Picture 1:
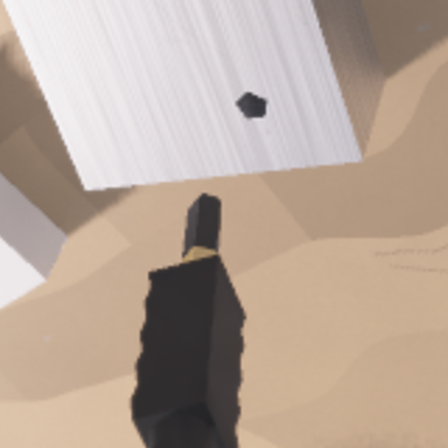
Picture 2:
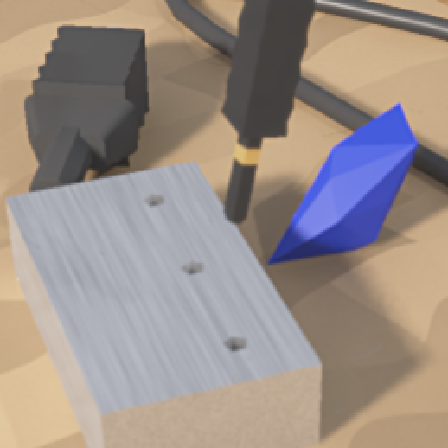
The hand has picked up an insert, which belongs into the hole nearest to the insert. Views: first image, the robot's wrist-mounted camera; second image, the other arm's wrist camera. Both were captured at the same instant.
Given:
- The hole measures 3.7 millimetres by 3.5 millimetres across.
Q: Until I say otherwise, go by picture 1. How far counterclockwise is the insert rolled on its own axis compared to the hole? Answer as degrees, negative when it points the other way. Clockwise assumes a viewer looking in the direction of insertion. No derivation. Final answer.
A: 2
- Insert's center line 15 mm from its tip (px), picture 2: (254, 119)
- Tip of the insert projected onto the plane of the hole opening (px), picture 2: (235, 333)
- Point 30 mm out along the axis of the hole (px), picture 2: (233, 161)
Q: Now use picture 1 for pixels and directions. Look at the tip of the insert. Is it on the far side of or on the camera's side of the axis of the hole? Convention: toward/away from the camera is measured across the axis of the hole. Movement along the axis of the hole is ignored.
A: Camera's side
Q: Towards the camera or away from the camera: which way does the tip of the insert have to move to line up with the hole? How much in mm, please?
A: 2.3 mm away
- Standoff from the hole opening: 19.5 mm
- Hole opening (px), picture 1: (252, 105)
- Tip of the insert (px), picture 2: (234, 220)
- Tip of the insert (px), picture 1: (206, 202)
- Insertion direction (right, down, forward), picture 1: [0.18, -0.57, 0.80]
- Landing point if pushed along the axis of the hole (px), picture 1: (252, 88)
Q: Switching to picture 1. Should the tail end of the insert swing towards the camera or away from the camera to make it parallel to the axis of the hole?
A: Away
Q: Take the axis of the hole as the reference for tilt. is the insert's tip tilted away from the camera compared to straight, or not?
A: yes
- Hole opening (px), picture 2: (235, 343)
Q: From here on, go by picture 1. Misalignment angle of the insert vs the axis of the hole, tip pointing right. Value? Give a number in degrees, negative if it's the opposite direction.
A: -9
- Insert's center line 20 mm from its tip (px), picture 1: (193, 336)
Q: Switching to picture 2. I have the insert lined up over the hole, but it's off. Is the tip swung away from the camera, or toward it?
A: Toward the camera.
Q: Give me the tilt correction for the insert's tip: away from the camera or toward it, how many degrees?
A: Away from the camera, 5°
